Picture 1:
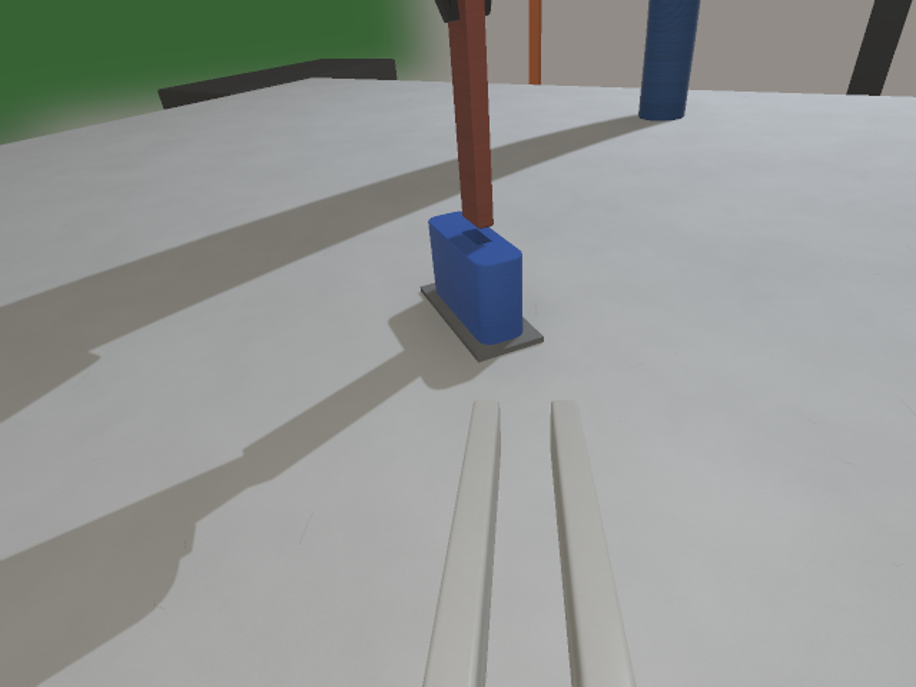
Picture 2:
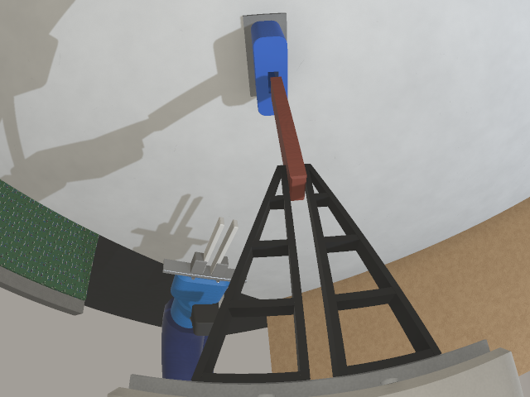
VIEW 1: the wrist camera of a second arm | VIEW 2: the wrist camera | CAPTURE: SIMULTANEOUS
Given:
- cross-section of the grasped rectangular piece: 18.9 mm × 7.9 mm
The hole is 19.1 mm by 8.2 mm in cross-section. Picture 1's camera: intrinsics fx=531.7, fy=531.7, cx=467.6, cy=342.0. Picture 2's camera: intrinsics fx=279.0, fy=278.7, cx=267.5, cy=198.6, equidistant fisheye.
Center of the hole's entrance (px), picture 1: [476, 236]
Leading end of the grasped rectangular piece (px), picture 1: [477, 222]
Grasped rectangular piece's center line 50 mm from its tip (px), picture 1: [471, 111]
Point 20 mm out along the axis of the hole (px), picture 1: [474, 196]
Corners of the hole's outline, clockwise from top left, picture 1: [461, 231], [475, 228], [492, 241], [477, 245]
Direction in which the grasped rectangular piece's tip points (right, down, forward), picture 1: [0.07, 0.83, 0.56]
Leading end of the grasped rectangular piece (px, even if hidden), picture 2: [276, 87]
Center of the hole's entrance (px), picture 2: [273, 82]
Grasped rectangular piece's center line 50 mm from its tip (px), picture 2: [285, 127]
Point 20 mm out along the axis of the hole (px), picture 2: [276, 95]
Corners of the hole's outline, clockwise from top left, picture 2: [267, 72], [278, 71], [279, 92], [268, 93]
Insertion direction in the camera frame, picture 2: [-0.09, -0.79, 0.60]
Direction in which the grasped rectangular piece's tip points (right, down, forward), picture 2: [-0.09, -0.79, 0.60]
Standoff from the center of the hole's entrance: 0.0072 m
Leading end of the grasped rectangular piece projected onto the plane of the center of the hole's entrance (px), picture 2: [275, 82]
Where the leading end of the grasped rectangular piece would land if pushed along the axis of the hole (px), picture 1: [478, 236]
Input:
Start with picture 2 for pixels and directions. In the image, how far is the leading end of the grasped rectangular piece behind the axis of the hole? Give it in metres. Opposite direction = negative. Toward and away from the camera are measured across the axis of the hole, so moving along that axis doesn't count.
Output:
+0.0003
